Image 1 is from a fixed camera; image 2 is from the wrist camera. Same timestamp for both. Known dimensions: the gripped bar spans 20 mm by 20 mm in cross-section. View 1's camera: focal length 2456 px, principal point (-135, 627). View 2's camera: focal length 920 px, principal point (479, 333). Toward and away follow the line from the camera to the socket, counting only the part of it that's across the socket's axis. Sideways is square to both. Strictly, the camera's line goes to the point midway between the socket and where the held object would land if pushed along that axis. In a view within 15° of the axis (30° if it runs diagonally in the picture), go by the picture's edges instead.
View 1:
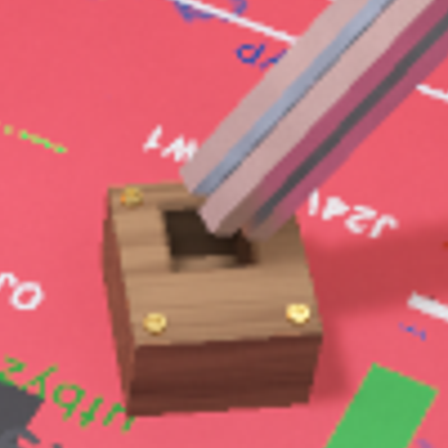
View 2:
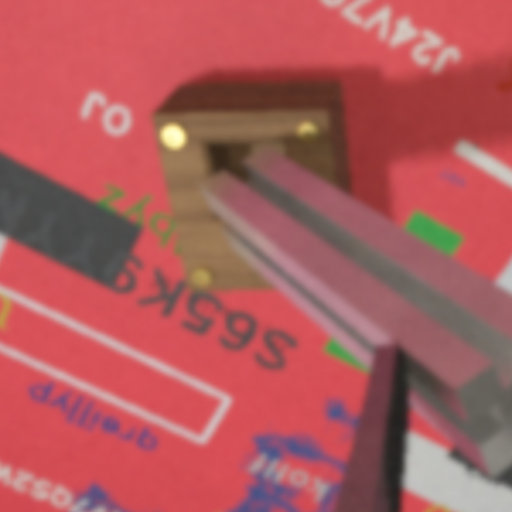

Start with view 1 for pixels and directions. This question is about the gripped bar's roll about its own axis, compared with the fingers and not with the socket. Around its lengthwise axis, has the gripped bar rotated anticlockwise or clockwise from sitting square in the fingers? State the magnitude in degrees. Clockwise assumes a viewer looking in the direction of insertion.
Anticlockwise, 18°
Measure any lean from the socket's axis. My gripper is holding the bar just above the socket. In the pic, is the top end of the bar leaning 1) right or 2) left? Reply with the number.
1
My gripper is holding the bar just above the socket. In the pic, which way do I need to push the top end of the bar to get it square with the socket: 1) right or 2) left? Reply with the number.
2
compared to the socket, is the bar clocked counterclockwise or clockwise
counterclockwise
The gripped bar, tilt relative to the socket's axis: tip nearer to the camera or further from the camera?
Nearer
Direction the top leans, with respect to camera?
Away from the camera.
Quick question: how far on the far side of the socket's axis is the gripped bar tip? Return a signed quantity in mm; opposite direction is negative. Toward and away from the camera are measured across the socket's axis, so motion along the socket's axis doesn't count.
0
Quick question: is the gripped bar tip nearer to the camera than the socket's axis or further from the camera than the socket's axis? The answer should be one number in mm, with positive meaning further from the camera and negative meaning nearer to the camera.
0
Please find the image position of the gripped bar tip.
(222, 206)
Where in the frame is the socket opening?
(209, 234)
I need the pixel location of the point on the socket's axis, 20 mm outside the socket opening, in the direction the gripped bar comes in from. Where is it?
(217, 178)
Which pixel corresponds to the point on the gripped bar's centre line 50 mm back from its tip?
(355, 65)
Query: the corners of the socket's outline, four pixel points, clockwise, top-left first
(162, 206), (242, 201), (255, 262), (174, 268)
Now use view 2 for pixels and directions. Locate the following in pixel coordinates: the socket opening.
(250, 180)
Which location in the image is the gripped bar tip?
(249, 198)
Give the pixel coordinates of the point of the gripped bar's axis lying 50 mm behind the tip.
(331, 258)
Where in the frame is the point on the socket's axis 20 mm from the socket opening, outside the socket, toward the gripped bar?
(233, 210)
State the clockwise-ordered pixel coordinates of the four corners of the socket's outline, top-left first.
(205, 145), (282, 143), (292, 214), (218, 216)
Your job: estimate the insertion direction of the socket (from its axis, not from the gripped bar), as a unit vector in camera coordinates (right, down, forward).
[-0.01, -0.52, 0.86]
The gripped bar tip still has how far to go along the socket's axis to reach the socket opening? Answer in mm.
11 mm
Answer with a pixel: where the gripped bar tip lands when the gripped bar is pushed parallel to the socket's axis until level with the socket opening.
(258, 182)
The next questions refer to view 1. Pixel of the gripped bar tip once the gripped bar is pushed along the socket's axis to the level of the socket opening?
(217, 235)
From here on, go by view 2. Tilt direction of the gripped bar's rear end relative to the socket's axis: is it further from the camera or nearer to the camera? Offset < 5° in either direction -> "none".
Nearer
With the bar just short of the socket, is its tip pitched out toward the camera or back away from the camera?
Back away from the camera
